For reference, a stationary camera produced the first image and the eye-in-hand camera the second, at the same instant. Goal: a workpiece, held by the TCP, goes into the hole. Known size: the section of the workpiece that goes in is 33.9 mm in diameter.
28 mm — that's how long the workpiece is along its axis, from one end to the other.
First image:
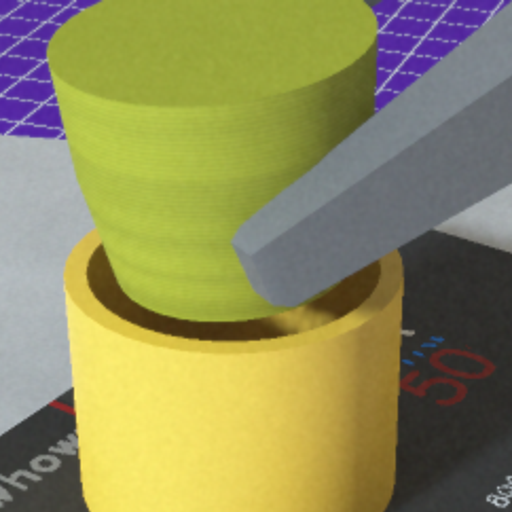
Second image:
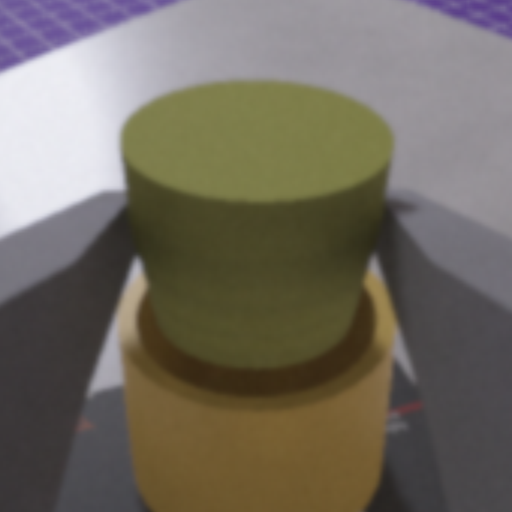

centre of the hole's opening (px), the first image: (233, 266)
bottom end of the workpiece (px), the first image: (235, 258)
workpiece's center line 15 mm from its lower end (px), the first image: (223, 141)
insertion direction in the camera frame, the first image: [0.00, 0.81, 0.59]
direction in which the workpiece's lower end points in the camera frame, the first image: [0.07, 0.79, 0.61]
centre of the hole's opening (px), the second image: (256, 313)
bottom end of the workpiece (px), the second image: (254, 307)
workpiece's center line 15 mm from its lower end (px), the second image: (255, 216)
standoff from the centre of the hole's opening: 1 mm
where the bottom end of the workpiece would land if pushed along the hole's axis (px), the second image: (254, 313)
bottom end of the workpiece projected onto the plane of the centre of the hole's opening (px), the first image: (235, 267)

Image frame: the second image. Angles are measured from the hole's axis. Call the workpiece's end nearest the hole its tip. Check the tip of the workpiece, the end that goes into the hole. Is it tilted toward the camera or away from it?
Toward the camera

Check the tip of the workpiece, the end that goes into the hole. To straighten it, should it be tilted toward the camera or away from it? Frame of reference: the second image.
Away from it

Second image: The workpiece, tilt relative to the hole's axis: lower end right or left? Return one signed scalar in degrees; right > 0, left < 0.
-1

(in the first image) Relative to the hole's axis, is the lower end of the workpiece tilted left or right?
right

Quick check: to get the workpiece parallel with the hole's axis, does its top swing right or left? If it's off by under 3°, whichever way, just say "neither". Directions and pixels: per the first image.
right
